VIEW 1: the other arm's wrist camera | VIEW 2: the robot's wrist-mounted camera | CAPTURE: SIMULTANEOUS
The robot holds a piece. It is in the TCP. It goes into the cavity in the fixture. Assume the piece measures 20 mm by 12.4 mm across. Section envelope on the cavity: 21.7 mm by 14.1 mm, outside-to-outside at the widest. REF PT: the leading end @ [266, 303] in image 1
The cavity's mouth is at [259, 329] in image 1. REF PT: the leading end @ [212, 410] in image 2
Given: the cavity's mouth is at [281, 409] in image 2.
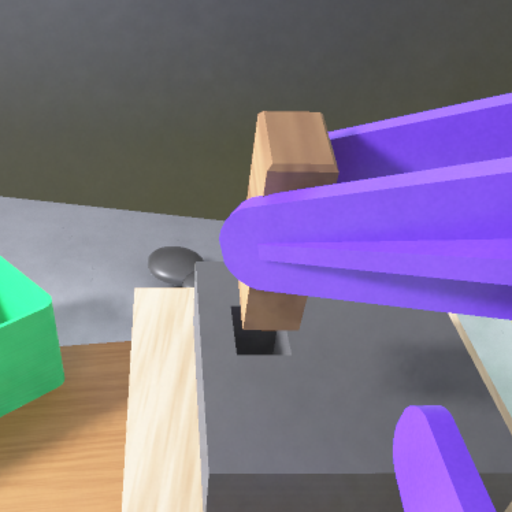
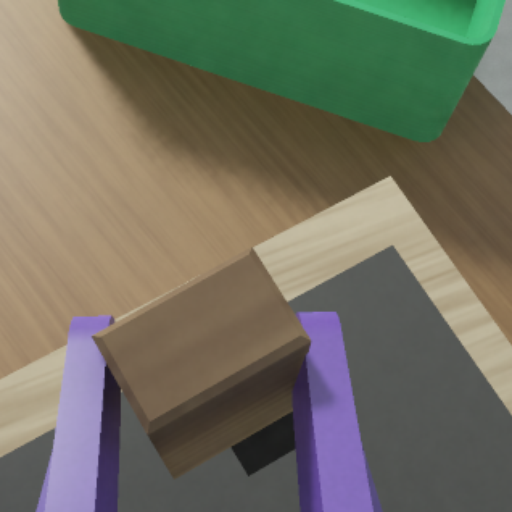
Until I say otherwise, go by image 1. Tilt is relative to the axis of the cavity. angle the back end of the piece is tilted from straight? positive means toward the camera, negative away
+6°
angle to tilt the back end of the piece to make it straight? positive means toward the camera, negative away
-6°
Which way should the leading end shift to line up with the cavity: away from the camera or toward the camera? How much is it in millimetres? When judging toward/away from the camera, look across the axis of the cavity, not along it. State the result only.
13.7 mm away
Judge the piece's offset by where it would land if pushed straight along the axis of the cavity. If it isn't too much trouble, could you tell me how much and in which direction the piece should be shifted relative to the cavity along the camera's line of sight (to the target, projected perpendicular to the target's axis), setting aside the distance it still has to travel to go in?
13.7 mm away from the camera
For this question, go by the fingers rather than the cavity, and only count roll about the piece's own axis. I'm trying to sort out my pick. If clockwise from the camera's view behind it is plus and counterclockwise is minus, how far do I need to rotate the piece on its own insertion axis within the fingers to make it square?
29°
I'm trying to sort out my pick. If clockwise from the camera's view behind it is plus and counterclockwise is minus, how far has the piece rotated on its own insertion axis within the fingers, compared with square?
-29°
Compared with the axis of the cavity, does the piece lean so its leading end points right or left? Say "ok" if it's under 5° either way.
ok
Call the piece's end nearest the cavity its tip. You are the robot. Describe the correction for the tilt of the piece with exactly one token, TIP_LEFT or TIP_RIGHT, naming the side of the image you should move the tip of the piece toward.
TIP_RIGHT
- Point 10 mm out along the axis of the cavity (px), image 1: [264, 297]
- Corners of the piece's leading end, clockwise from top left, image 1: [241, 277], [285, 277], [293, 330], [246, 330]
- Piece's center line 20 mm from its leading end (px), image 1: [280, 226]
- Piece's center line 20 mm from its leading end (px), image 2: [207, 377]
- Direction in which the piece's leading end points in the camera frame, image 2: [0.02, 0.23, 0.97]
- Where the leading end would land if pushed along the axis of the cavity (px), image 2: [206, 438]
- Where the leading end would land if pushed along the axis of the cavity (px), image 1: [257, 362]
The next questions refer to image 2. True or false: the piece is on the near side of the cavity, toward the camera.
True
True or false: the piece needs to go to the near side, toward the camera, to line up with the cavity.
False
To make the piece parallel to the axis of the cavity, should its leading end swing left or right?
Left
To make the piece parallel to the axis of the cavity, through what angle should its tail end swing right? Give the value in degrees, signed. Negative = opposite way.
4
